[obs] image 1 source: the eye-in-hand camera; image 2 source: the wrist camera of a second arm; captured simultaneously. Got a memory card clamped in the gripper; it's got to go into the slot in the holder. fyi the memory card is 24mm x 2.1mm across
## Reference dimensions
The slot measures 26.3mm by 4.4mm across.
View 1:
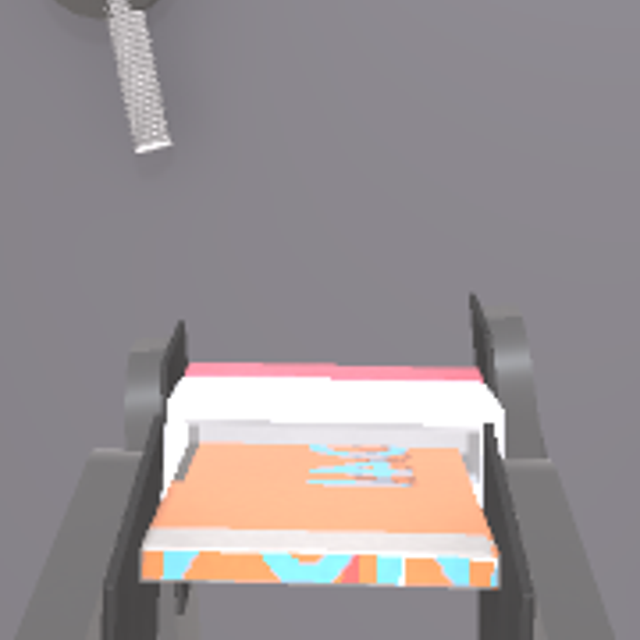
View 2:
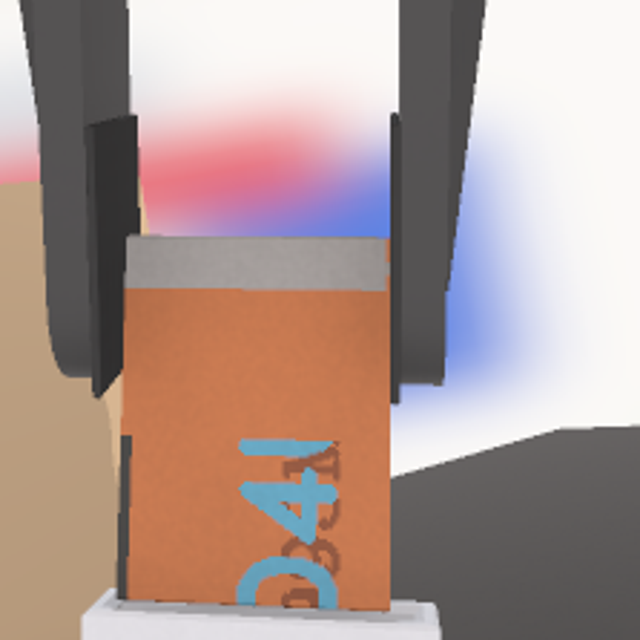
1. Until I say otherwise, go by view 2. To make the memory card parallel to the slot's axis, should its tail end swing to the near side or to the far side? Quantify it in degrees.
0°
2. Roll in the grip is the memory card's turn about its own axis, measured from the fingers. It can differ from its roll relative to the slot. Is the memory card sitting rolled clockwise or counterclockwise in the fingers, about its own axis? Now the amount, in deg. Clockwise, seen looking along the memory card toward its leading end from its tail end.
0°
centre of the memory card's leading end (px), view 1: [322, 457]
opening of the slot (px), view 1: [333, 456]
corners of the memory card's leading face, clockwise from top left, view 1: [188, 441], [457, 448], [457, 473], [187, 467]
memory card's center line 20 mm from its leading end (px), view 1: [321, 519]
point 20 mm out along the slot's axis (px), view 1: [334, 517]
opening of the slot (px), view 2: [263, 605]
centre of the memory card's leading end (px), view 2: [252, 603]
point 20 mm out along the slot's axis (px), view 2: [266, 372]
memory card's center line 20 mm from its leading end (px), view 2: [256, 370]
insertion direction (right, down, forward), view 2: [-0.01, 0.99, -0.13]
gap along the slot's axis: 0.2 mm
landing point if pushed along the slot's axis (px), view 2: [252, 605]
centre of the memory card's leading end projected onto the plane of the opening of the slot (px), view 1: [323, 457]
